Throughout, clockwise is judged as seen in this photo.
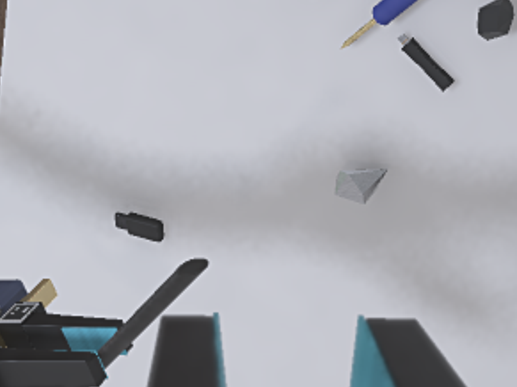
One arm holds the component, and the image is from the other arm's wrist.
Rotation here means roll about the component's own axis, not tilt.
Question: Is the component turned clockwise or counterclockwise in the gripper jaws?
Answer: Clockwise

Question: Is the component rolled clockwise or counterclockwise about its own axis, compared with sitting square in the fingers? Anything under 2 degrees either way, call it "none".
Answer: Clockwise
